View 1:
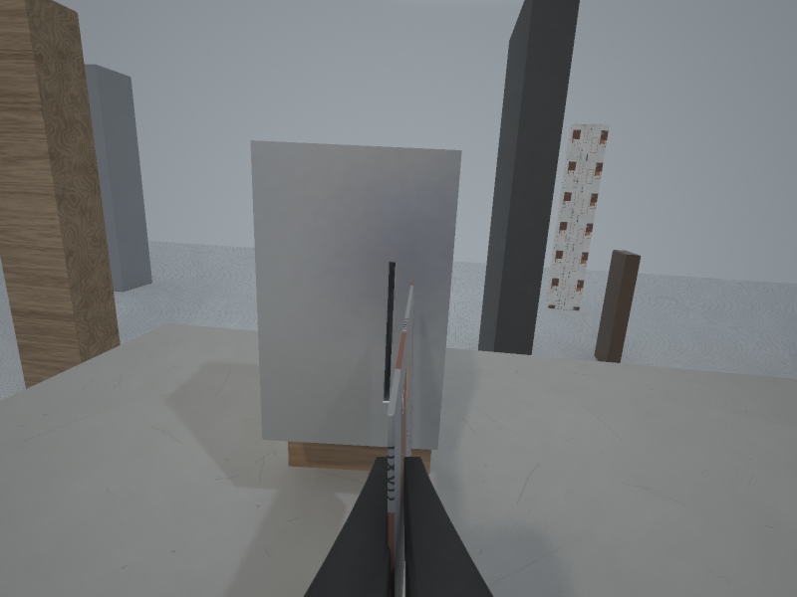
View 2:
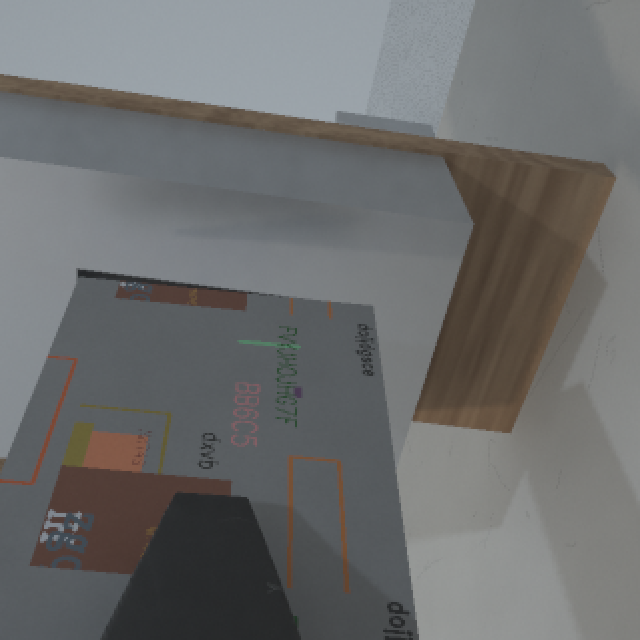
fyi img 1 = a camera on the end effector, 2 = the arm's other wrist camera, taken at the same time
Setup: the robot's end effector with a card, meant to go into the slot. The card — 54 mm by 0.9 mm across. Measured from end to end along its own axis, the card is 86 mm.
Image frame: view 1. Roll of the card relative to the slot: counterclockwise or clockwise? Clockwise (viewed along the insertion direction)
Counterclockwise
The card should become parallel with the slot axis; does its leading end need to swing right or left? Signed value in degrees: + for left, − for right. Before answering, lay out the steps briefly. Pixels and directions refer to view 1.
Leading end at [412, 359]
50 mm back along its center line: [404, 443]
If it were straight, that would be at [412, 446]
The difference has a component of 8.4 px left
At about 4.45 px/mm, that's 8.4 / 4.45 = 1.9 mm
Its rear end leans asin(1.9 / 50) = 2° that way, so its leading end points right
=> 2
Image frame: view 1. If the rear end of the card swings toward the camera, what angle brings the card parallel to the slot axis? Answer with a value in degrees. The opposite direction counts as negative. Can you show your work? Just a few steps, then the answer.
Leading end at [412, 359]
50 mm back along its center line: [404, 443]
If it were straight, that would be at [412, 446]
The difference has a component of 2.9 px toward the camera
At about 3.91 px/mm, that's 2.9 / 3.91 = 0.7 mm
Its rear end leans asin(0.7 / 50) = 1° that way, so its leading end points away from the camera
=> -1
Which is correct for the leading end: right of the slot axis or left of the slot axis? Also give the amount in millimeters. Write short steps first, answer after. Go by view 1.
Leading end at [412, 359], slot at [389, 335]
Gap along the axis ≈ 16.5 mm
Pushed straight in, it lands at [411, 342]
Its miss has a component of 23.2 px right
Scale that way ≈ 2.66 px/mm
Offset = 23.2 / 2.66 = 8.7 mm
=> Right, 8.7 mm
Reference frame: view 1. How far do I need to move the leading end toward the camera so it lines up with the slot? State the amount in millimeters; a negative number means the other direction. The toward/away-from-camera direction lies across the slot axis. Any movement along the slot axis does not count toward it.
2.2
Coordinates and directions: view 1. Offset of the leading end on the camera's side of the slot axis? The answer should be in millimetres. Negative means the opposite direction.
-2.2
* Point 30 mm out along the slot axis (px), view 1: [384, 367]
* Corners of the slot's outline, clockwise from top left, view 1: [389, 262], [395, 263], [389, 401], [383, 400]
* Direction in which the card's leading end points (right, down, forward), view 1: [0.07, -0.24, 0.97]
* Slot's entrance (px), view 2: [213, 293]
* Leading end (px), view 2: [226, 293]
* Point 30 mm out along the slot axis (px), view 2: [204, 371]
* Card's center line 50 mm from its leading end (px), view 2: [205, 468]
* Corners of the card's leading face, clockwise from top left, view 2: [86, 277], [365, 304], [364, 308], [86, 281]
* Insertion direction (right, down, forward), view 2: [0.02, -0.65, 0.76]
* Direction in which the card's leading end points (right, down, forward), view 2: [0.04, -0.67, 0.74]
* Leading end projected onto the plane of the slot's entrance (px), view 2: [229, 255]
